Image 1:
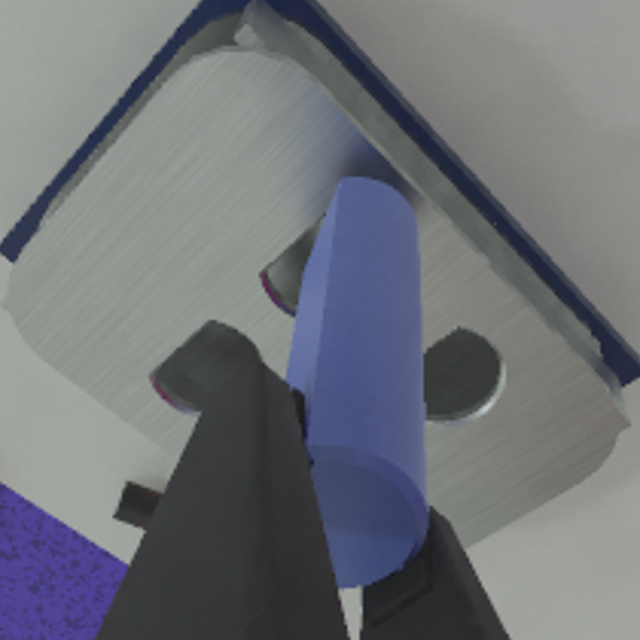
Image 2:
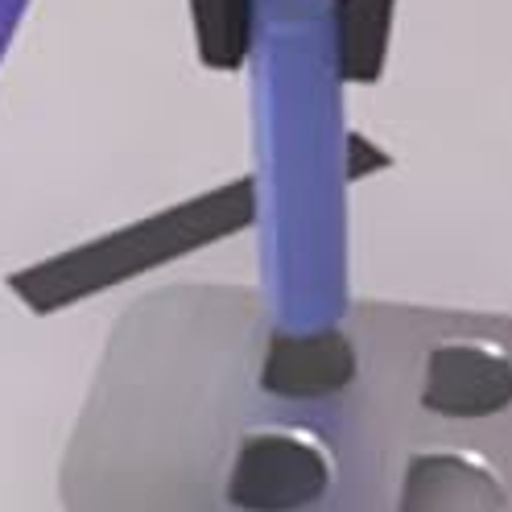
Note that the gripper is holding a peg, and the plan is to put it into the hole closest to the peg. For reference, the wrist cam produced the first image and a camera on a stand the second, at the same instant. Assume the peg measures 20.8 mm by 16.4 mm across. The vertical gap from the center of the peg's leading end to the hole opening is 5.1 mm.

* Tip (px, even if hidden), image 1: [355, 236]
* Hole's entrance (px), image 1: [324, 267]
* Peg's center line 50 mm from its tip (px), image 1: [340, 410]
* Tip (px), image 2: [298, 307]
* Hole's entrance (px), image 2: [301, 359]
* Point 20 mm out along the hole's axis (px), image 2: [301, 281]
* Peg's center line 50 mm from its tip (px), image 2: [290, 98]
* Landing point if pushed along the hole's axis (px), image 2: [298, 326]
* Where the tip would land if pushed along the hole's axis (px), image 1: [356, 222]
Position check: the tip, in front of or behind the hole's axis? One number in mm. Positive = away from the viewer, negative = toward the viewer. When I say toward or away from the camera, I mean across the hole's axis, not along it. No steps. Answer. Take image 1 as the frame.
-9.0
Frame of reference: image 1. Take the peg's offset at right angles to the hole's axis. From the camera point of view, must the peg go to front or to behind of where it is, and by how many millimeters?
To behind, 9.0 mm
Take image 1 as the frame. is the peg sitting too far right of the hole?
yes
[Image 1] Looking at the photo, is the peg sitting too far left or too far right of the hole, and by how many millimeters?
Too far right, 4.8 mm
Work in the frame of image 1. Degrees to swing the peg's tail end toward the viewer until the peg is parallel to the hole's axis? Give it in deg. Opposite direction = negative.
-2
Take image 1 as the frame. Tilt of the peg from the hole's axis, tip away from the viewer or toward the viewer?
Away
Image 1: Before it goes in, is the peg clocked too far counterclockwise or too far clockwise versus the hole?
counterclockwise
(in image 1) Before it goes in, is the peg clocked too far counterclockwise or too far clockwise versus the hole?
counterclockwise
